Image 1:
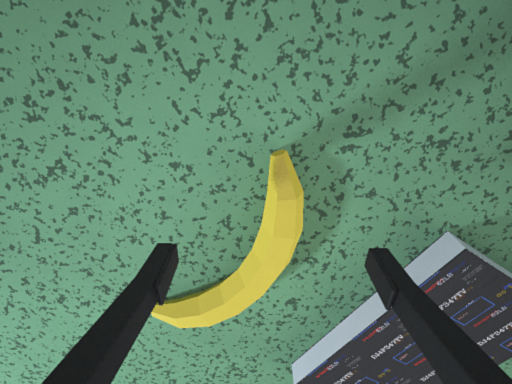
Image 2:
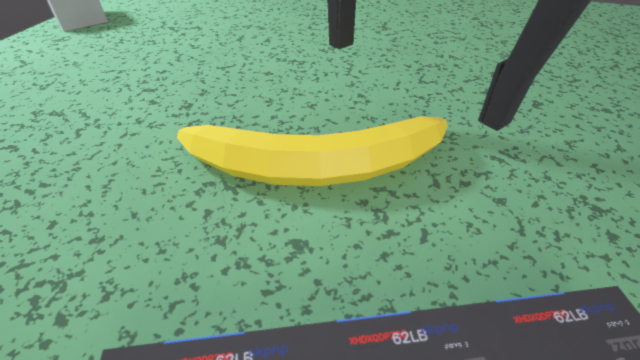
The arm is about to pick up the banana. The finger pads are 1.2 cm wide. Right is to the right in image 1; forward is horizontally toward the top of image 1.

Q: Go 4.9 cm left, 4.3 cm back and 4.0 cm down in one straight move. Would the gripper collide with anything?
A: Yes
